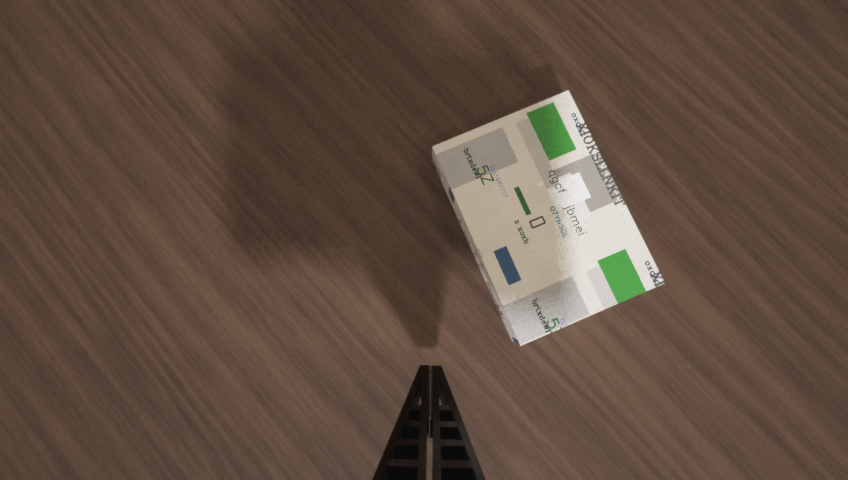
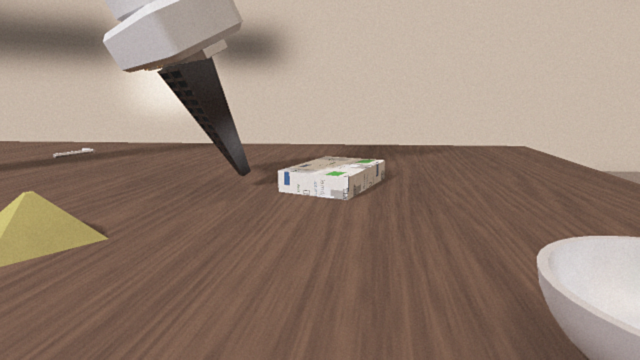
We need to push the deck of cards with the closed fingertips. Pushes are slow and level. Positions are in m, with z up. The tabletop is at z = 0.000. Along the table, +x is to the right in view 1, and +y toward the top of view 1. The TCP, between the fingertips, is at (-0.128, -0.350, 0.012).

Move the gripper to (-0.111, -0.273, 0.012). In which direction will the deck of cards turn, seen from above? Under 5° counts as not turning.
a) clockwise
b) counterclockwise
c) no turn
a
